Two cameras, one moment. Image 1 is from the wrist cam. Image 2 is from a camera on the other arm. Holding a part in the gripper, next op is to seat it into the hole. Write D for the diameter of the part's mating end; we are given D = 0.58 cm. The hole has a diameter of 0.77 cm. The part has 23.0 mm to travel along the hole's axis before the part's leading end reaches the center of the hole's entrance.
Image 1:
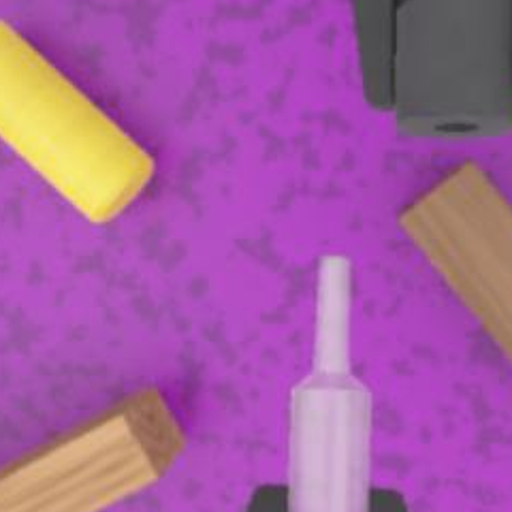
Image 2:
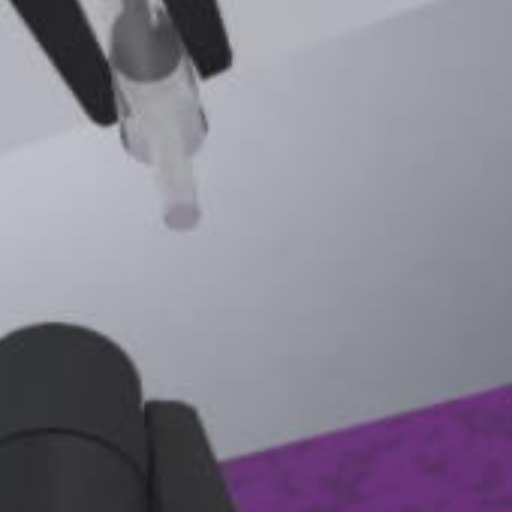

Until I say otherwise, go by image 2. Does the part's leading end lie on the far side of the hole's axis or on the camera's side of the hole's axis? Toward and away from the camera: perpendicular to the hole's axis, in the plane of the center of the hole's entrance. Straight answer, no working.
camera's side
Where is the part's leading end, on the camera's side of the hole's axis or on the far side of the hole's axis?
camera's side
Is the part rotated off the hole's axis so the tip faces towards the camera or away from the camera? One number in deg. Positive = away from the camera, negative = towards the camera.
6.1
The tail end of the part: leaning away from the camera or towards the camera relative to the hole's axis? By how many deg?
towards, 6.1°
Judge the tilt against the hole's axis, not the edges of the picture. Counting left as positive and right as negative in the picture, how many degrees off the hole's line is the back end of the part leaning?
2.5°
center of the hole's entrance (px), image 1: [456, 127]
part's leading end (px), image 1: [334, 259]
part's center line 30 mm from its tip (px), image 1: [329, 440]
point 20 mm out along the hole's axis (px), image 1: [454, 245]
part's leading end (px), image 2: [182, 217]
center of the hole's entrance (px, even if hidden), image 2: [55, 392]
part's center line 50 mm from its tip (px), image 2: [145, 42]
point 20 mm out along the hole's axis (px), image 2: [57, 302]
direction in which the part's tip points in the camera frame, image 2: [-0.01, 0.52, -0.85]
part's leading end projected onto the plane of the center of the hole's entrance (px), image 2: [197, 313]
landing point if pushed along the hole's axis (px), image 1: [338, 123]
